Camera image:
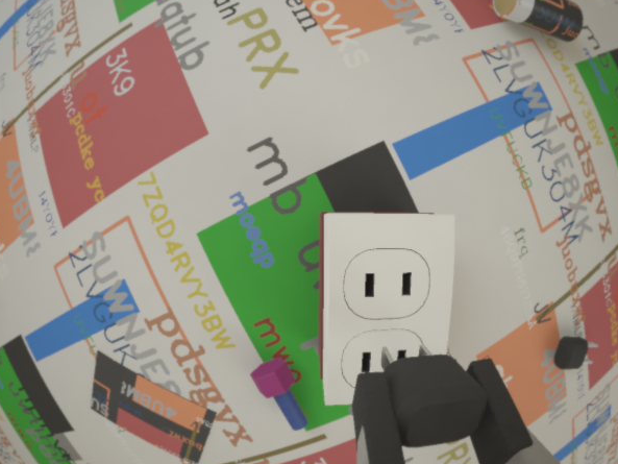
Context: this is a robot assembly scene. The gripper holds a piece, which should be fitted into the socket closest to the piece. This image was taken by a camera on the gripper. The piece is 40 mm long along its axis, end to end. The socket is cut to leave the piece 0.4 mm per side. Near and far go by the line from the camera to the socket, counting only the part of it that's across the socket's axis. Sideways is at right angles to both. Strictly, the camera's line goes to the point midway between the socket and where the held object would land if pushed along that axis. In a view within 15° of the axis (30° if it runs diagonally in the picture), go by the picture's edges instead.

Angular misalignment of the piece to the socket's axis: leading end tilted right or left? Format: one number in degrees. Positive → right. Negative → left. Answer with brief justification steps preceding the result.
Leading end at (402, 354)
30 mm back along its center line: (431, 401)
If it were straight, that would be at (434, 401)
The difference has a component of 2.7 px left
At about 4.16 px/mm, that's 2.7 / 4.16 = 0.6 mm
Its back end leans asin(0.6 / 30) = 1° that way, so its leading end points right
=> 1

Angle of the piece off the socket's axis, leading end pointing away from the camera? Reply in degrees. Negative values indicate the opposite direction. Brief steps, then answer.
If it were straight, the piece would be seen about 30° from end-on
It's seen about 29° from end-on
Its back end leans 30 - 29 = 1° toward the camera, so its leading end points away from the camera
=> 1

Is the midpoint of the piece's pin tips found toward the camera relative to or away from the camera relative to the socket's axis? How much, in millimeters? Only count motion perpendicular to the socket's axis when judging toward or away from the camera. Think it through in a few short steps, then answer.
Leading end at (402, 354), socket at (383, 361)
Gap along the axis ≈ 7.2 mm
Pushed straight in, it lands at (396, 345)
Its miss has a component of 6.5 px toward the camera
Scale that way ≈ 2.44 px/mm
Offset = 6.5 / 2.44 = 2.7 mm
=> Toward, 2.7 mm

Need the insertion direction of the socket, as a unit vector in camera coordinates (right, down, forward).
[0.01, -0.02, 1.00]

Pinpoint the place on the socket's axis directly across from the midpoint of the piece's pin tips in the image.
(388, 370)
